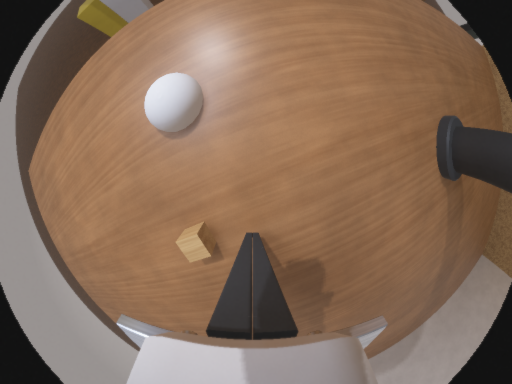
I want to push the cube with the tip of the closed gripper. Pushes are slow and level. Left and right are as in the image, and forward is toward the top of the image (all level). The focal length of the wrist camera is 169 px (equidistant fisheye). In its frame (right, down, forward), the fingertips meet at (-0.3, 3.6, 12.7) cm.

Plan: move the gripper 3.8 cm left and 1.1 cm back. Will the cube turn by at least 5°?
Yes

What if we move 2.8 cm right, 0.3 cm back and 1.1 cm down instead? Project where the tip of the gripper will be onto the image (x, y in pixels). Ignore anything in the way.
(285, 233)
